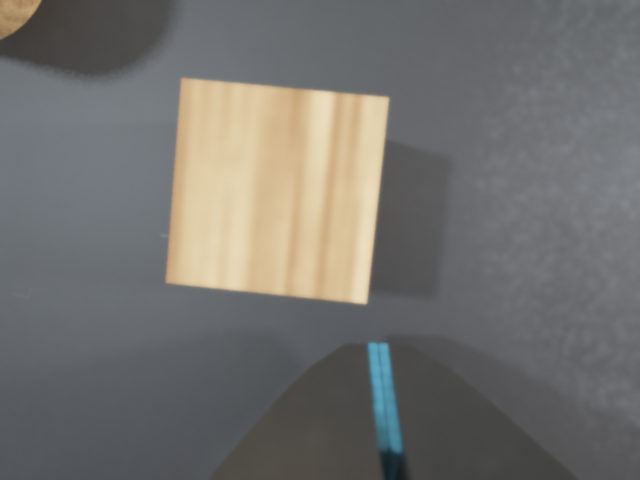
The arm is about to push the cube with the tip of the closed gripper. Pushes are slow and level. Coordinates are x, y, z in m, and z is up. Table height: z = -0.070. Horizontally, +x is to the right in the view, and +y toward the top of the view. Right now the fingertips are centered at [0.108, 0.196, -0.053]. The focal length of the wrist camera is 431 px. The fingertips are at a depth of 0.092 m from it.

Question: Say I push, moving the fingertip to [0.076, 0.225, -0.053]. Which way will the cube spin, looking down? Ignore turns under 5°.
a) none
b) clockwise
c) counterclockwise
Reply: b

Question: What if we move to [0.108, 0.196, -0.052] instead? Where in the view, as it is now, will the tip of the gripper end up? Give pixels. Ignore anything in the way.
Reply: [376, 364]

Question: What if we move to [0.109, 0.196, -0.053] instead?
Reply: [381, 360]
